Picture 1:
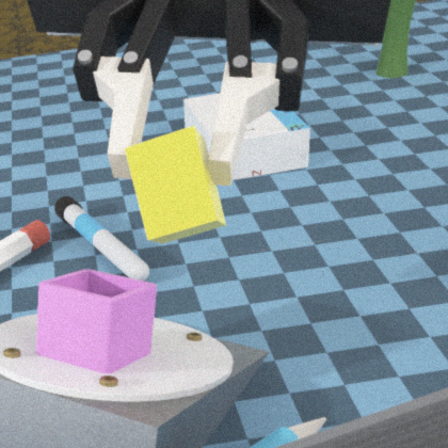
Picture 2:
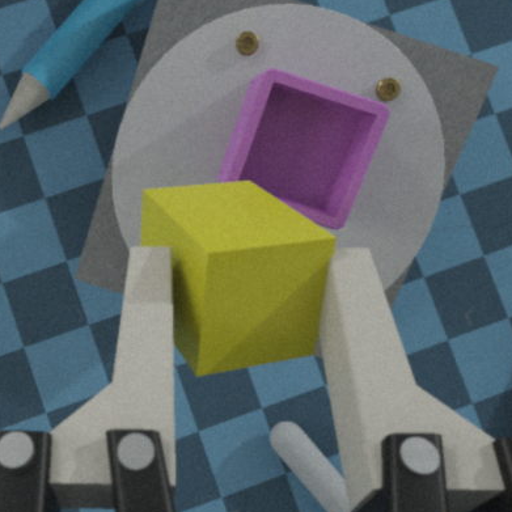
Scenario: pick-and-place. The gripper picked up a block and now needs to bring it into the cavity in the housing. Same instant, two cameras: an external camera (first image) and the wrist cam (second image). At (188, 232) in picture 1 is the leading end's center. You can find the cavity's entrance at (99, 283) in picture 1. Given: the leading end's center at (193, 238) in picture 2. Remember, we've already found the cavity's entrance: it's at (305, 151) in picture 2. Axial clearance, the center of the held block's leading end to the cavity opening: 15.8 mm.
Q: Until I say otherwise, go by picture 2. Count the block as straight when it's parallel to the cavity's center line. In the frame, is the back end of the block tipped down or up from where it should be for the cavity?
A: down
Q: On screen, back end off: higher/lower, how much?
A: Lower, 13°
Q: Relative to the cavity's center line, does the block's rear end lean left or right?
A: Right
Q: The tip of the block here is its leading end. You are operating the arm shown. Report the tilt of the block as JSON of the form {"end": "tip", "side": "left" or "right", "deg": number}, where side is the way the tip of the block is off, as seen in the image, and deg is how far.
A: {"end": "tip", "side": "left", "deg": 22}
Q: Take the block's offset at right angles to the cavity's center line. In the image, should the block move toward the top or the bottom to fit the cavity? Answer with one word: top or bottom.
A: top
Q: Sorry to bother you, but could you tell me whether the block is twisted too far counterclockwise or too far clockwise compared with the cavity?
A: Counterclockwise
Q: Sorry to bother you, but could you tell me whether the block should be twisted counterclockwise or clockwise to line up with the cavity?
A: Clockwise
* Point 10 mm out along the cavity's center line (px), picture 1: (101, 251)
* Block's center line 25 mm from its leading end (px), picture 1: (168, 153)
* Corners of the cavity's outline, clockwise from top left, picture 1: (48, 282), (88, 270), (148, 284), (111, 297)
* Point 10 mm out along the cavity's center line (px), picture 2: (315, 153)
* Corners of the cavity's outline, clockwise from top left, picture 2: (273, 81), (377, 115), (335, 218), (236, 185)
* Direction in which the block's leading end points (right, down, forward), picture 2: [-0.32, -0.44, 0.84]
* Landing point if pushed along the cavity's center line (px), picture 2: (191, 224)
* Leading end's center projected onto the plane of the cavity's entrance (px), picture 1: (182, 282)
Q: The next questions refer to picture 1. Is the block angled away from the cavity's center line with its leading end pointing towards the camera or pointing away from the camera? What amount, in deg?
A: Towards, 18°
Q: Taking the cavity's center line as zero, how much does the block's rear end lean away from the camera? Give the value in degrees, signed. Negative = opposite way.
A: 18
